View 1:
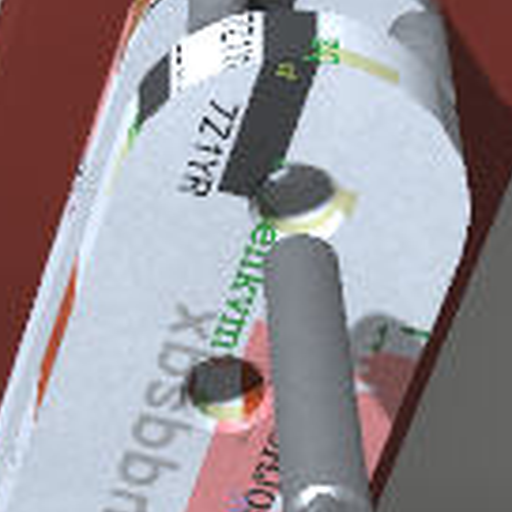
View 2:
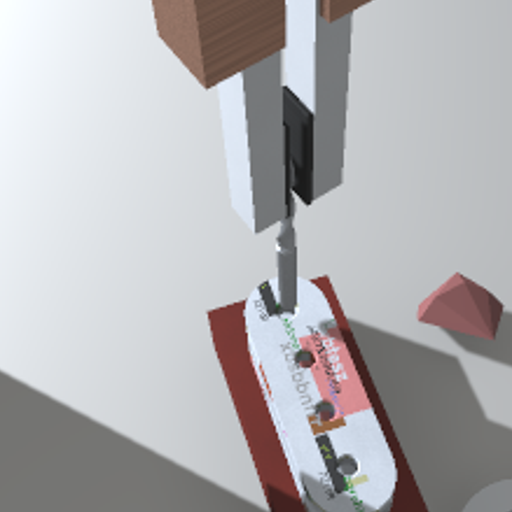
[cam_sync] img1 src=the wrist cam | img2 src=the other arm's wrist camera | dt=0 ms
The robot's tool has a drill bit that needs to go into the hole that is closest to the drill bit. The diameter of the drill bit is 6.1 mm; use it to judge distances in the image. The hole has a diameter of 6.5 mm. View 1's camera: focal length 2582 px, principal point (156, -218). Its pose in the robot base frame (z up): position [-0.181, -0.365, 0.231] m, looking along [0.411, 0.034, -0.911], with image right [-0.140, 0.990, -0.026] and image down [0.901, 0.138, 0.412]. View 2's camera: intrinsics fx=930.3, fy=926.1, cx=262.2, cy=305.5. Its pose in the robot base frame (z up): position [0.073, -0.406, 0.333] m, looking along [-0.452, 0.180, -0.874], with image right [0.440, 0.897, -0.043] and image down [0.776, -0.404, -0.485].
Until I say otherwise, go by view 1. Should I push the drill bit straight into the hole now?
No. Tilt the drill bit's back end 2° left and 3° farther from the camera, pivoting on its leading end. Move the drill bit 1 mm closer to the camera. Then guide it straight in.
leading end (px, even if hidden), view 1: (300, 262)
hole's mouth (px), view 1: (296, 205)
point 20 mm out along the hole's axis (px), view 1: (303, 357)
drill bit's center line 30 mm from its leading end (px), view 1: (326, 501)
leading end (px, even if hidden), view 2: (288, 302)
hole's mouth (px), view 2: (286, 310)
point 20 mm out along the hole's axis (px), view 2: (285, 280)
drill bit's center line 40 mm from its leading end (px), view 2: (285, 231)
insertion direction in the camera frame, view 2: [0.04, 0.48, 0.87]
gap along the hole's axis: 6 mm
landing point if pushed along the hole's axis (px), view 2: (288, 312)
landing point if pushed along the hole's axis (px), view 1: (298, 216)
